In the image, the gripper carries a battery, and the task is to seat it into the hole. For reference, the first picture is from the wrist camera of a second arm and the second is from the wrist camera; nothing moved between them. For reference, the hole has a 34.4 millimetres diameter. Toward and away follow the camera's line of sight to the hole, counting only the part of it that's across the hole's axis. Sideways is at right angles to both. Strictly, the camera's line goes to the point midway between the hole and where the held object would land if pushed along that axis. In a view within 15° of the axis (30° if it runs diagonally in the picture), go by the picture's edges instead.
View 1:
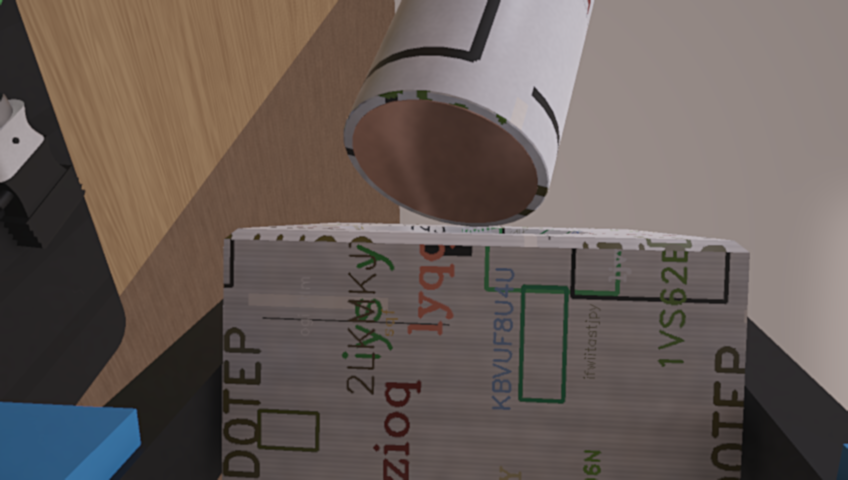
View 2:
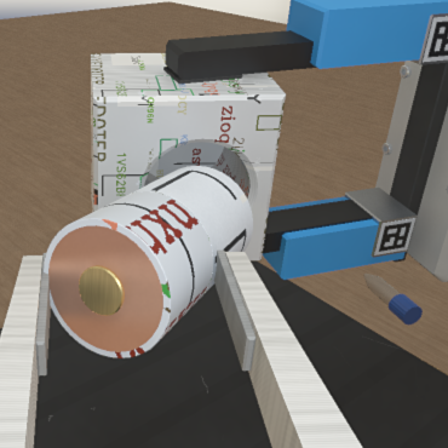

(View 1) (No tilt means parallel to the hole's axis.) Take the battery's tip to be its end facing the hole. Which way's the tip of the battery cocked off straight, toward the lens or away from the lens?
Toward

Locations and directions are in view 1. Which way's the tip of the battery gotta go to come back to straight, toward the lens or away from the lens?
Away

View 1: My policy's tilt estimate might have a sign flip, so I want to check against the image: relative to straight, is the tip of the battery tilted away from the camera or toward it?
The tip is tilted toward the camera.

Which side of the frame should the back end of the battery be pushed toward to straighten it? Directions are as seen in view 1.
Left

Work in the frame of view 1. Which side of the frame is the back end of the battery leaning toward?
Right

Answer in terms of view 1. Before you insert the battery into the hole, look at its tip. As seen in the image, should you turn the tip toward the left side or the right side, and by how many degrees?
The right side, 14 degrees

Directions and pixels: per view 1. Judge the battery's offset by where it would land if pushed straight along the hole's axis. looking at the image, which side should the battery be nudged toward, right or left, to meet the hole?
right

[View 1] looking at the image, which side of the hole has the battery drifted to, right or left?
left

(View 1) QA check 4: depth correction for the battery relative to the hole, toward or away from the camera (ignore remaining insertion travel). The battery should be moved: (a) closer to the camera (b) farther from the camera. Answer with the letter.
a

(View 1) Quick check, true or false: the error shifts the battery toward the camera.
False
